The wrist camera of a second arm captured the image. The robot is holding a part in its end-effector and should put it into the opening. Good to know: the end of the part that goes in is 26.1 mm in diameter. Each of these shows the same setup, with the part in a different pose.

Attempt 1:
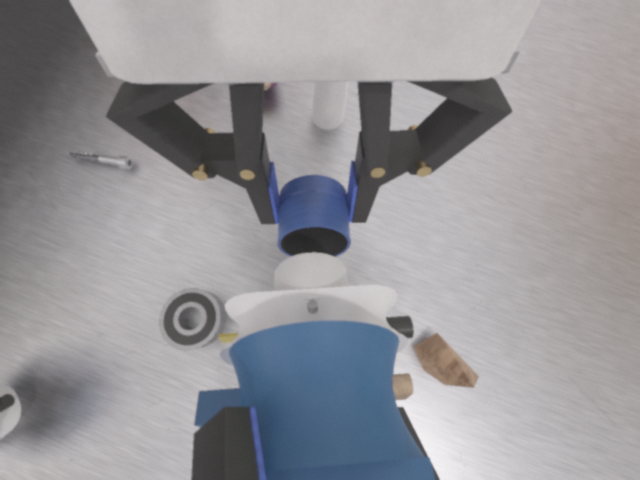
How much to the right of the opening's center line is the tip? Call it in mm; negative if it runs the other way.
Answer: -1.7
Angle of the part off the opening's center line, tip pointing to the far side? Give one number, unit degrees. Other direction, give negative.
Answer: 6
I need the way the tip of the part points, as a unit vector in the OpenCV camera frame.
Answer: [-0.07, -0.81, 0.58]
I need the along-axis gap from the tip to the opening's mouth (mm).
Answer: 12.6

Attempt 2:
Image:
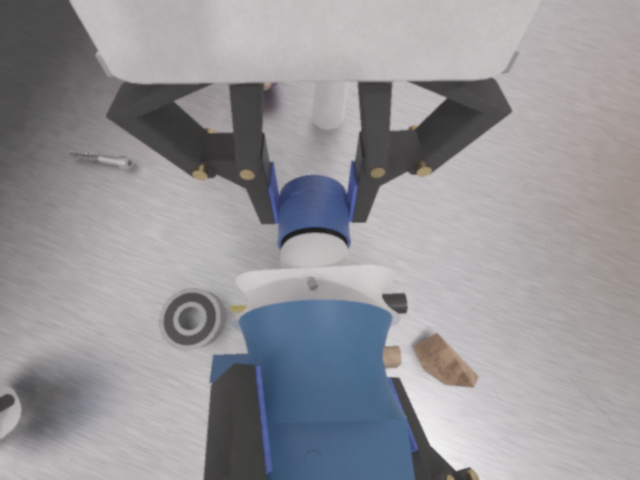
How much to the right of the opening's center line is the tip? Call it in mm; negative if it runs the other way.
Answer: 0.1
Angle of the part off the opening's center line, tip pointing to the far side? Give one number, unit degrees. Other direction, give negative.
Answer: 0
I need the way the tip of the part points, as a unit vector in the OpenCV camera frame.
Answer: [-0.03, -0.87, 0.49]
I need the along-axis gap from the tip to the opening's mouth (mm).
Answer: 2.0

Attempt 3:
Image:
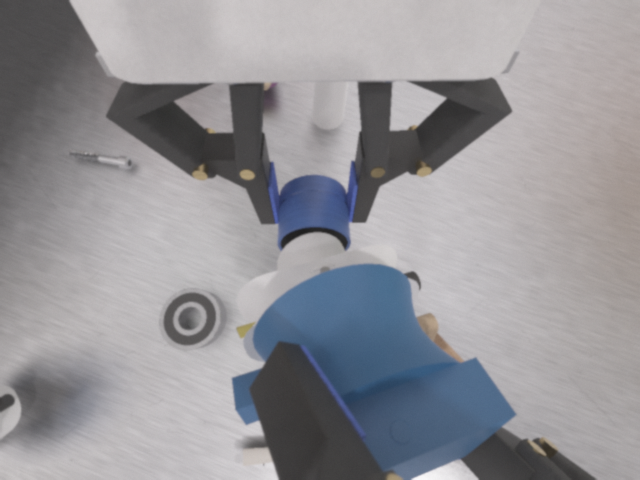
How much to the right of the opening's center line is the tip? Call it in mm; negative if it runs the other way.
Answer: -1.8
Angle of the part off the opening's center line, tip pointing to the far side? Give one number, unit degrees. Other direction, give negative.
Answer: 17
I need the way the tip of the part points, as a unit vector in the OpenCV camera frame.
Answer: [-0.31, -0.66, 0.69]
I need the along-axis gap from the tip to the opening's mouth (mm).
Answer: 6.3

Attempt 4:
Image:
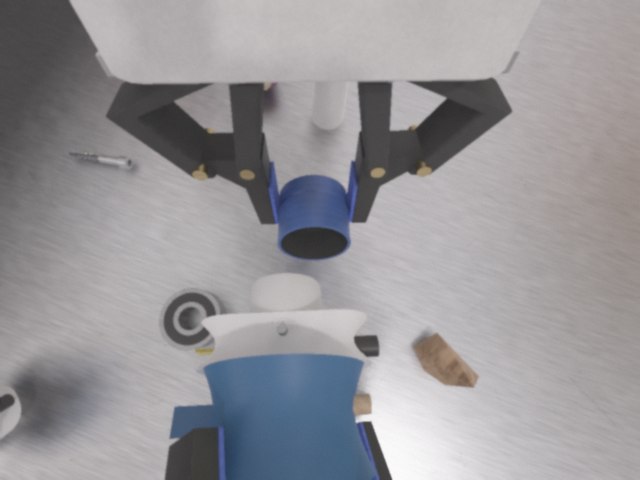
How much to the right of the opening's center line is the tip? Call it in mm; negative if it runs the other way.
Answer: -10.8
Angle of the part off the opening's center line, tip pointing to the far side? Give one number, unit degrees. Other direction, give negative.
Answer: 1
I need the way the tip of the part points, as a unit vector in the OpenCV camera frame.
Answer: [-0.05, -0.86, 0.50]
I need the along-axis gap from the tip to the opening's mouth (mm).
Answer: 15.7

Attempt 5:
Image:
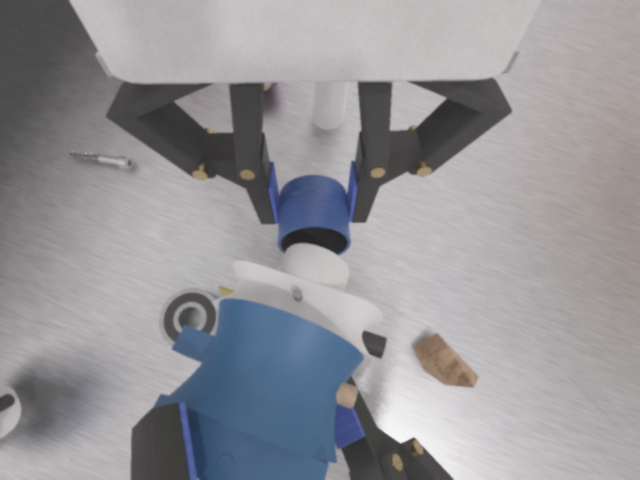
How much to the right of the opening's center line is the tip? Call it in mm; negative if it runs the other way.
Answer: 1.4
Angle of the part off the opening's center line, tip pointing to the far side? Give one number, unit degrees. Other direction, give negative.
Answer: 1
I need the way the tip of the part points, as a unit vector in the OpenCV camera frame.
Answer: [0.33, -0.81, 0.48]
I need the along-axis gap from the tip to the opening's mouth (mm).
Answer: 6.8

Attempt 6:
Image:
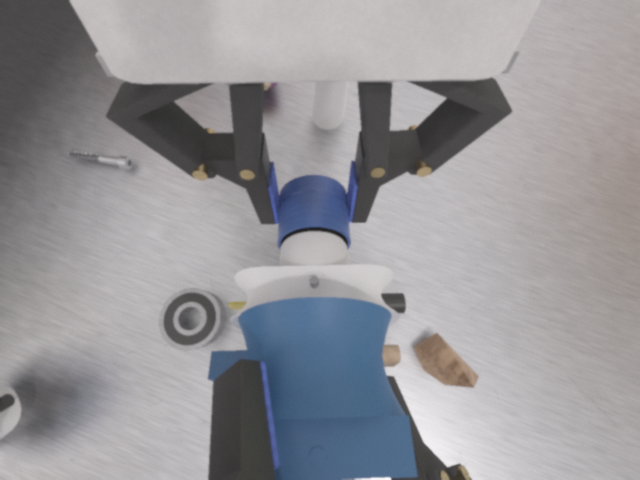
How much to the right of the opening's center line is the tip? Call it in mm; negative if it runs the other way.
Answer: -0.2
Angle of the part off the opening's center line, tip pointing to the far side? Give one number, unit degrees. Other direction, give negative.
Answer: 0
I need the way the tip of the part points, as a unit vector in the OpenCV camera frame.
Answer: [-0.03, -0.87, 0.49]
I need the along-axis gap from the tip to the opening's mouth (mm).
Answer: 1.2

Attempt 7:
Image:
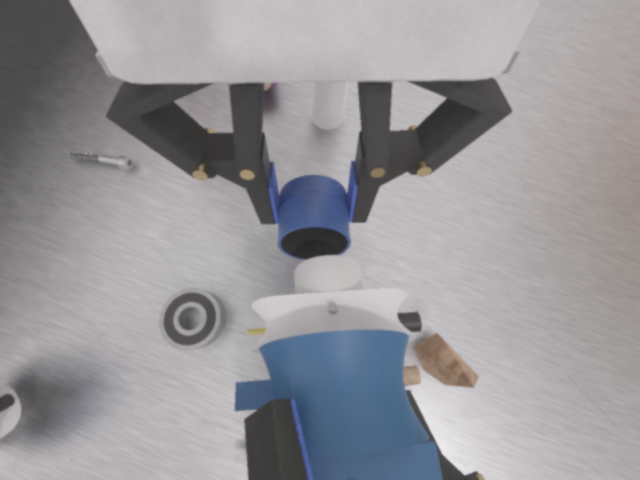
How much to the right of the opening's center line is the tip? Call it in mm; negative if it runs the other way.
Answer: 4.8
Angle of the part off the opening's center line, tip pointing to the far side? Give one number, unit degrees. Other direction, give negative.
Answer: -2
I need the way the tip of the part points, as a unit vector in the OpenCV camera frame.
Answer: [-0.07, -0.89, 0.45]
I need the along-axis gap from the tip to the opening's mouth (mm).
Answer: 8.1

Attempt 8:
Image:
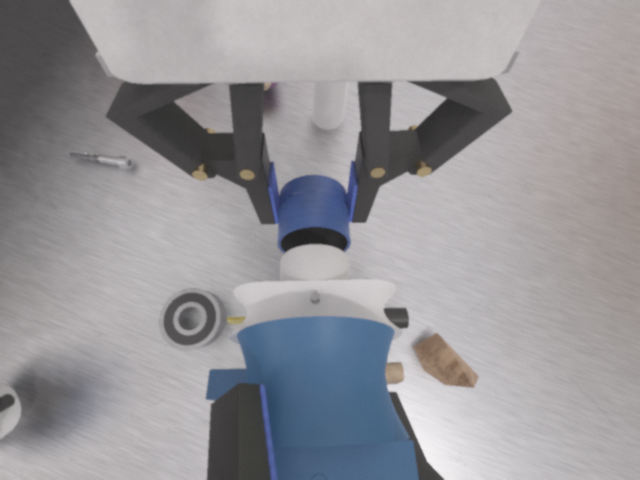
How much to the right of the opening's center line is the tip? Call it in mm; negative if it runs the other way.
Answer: 0.0
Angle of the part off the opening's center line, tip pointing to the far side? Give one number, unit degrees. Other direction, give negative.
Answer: 0
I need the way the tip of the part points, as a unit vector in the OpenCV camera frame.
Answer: [-0.03, -0.87, 0.49]
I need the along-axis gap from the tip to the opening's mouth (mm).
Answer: 6.6
